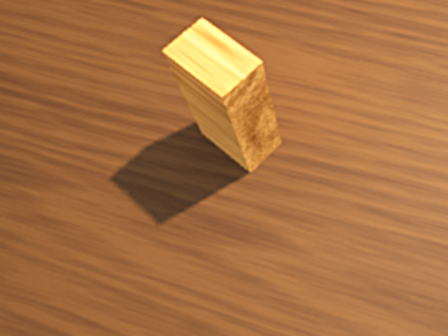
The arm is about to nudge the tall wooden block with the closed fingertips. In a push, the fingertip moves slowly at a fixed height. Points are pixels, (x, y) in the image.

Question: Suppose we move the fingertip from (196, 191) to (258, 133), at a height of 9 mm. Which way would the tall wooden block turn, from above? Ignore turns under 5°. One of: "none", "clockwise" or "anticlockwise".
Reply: anticlockwise
